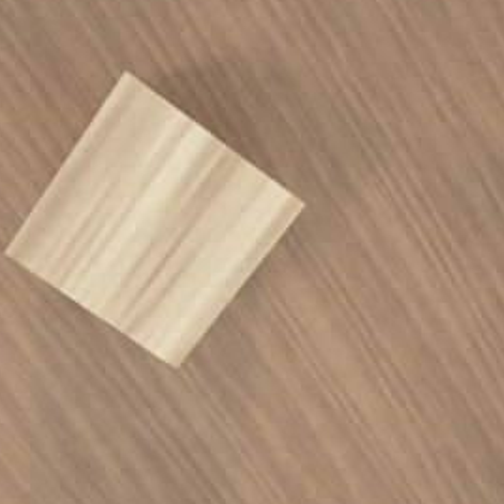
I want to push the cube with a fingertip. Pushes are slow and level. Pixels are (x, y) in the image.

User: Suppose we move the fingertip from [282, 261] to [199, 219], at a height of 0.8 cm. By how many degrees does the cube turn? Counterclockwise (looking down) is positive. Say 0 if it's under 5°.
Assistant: 0
